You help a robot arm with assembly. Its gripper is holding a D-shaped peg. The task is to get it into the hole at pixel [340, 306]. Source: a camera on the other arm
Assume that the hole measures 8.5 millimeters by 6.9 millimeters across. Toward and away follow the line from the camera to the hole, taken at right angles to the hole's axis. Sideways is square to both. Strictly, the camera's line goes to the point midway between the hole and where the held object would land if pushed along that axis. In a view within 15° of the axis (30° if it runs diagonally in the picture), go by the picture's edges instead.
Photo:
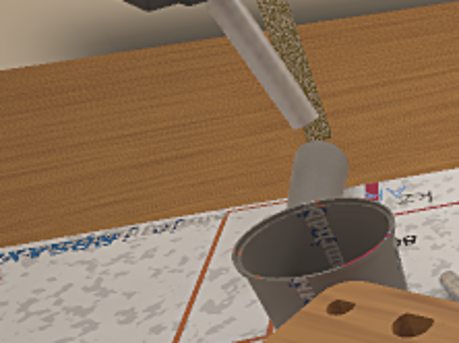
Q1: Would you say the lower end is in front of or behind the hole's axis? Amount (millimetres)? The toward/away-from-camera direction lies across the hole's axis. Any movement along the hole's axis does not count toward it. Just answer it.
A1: 8.6 mm behind
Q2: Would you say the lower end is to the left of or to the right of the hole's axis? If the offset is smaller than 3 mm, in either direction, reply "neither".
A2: Right
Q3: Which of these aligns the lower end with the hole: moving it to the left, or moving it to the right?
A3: Left
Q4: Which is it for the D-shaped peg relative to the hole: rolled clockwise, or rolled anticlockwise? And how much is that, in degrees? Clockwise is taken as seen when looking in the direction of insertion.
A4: Unclear from this view: probably between 16° clockwise and 16° anticlockwise. A closer look or another angle would help.
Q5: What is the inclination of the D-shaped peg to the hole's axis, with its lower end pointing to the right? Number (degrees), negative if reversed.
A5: 15
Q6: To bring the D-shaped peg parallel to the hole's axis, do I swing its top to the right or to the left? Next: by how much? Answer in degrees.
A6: 15° right
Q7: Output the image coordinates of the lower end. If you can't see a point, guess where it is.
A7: [305, 121]
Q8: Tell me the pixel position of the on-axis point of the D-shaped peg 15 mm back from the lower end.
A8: [267, 66]
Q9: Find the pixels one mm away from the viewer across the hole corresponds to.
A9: 1.9
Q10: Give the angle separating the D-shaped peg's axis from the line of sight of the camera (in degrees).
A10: 78
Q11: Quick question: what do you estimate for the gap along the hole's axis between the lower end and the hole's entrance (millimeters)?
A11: 51.8
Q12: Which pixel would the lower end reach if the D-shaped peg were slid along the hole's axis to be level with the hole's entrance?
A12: [363, 282]
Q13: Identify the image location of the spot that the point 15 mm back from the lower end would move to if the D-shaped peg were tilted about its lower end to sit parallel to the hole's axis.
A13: [284, 61]
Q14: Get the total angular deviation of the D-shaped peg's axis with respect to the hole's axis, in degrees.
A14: 17
